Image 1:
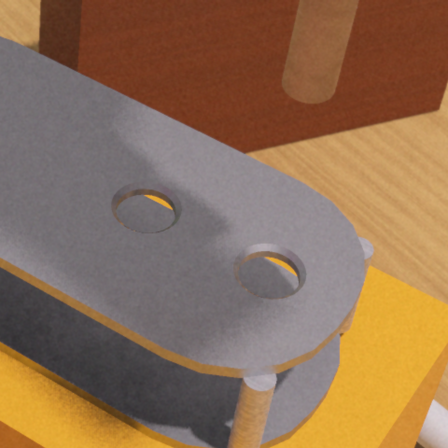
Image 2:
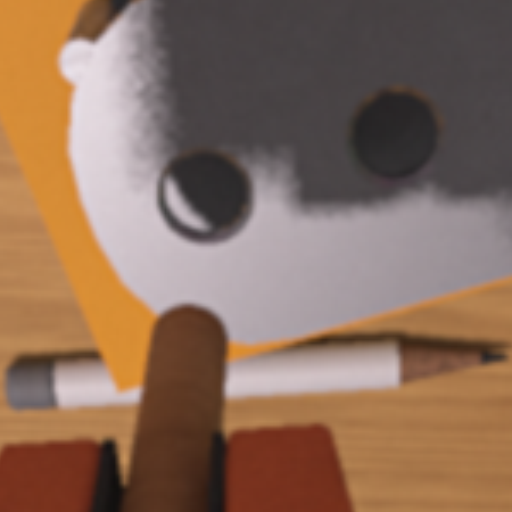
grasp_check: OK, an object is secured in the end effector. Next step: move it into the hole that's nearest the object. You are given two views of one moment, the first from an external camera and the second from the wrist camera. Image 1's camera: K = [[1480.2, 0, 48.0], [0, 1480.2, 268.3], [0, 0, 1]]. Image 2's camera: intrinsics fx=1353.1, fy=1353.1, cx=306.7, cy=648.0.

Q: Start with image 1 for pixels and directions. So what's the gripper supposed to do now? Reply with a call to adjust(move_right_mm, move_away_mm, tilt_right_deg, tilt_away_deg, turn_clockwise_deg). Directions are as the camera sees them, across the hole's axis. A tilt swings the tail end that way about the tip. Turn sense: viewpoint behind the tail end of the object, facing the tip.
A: adjust(0.4, 0.8, -1, 0, 0)
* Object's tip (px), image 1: [308, 85]
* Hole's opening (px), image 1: [269, 270]
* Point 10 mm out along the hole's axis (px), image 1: [279, 228]
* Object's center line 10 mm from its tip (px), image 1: [322, 28]
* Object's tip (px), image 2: [189, 340]
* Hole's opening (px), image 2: [205, 196]
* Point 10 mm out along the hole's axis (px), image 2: [202, 229]
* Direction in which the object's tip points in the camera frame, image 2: [-0.01, -0.63, 0.78]
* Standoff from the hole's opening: 39.7 mm
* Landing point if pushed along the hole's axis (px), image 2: [203, 189]
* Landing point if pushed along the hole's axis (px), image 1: [266, 274]
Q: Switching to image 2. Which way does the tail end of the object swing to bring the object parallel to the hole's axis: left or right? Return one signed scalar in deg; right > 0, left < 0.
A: 1
